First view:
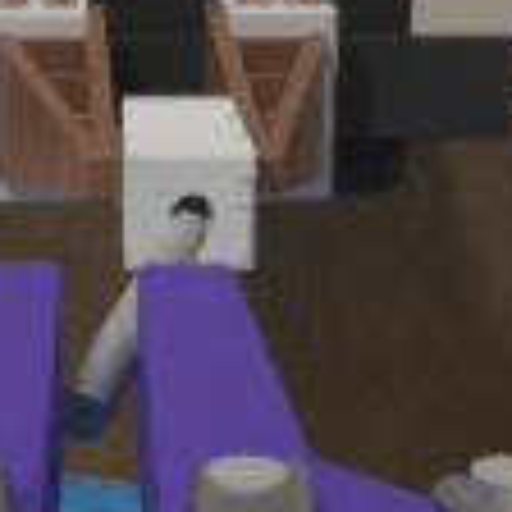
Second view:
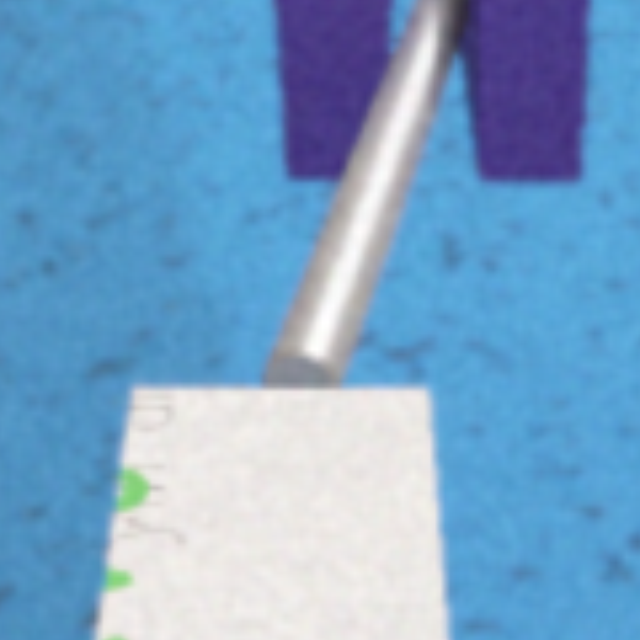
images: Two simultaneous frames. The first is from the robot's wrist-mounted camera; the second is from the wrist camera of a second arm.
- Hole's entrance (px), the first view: (192, 215)
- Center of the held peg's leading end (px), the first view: (187, 231)
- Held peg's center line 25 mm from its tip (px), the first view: (153, 290)
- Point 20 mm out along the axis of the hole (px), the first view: (201, 257)
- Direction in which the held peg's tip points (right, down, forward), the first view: [0.18, -0.25, 0.95]
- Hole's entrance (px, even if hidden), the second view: (276, 508)
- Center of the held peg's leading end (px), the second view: (299, 386)
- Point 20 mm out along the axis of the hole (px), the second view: (282, 324)
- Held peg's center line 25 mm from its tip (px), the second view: (370, 200)
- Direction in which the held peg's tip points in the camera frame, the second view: [-0.20, 0.37, -0.91]
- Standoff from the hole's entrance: 11.3 mm
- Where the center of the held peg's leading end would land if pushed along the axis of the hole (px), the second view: (297, 496)
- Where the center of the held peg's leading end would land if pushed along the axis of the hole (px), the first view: (182, 209)

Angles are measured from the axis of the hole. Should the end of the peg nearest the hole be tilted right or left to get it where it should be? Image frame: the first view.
left

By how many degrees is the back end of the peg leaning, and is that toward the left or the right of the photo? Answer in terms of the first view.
10°, toward the left.

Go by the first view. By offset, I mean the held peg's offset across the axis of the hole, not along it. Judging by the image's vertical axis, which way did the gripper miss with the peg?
Up

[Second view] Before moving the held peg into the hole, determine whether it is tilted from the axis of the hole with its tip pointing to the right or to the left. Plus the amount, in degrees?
10 degrees left
